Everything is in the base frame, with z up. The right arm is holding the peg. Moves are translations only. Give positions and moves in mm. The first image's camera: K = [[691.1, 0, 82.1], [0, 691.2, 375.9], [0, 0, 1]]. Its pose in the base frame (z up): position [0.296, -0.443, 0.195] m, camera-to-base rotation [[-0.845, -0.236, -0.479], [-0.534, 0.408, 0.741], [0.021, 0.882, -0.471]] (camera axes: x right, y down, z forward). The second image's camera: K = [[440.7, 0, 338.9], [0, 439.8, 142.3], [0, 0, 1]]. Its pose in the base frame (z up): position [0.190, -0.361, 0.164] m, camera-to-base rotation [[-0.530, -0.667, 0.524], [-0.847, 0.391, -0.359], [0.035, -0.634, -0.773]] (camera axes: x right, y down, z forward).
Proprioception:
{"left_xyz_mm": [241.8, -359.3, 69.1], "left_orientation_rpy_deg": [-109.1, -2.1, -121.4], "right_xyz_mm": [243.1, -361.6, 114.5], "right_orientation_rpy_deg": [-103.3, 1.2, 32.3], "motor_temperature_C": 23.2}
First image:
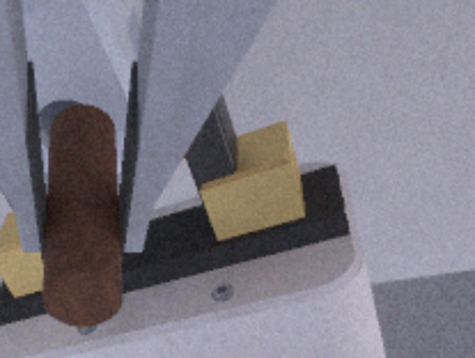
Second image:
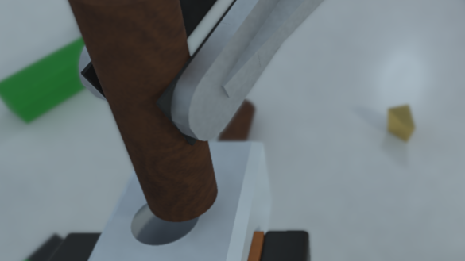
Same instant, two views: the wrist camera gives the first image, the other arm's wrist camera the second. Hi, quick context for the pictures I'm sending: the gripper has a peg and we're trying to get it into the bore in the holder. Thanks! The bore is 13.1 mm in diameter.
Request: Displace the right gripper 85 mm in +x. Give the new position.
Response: [328.1, -361.6, 114.5]
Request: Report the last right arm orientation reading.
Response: [-103.3, 1.2, 32.3]
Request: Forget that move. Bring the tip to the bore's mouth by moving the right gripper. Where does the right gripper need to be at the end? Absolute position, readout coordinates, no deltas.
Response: [243.6, -356.9, 110.0]
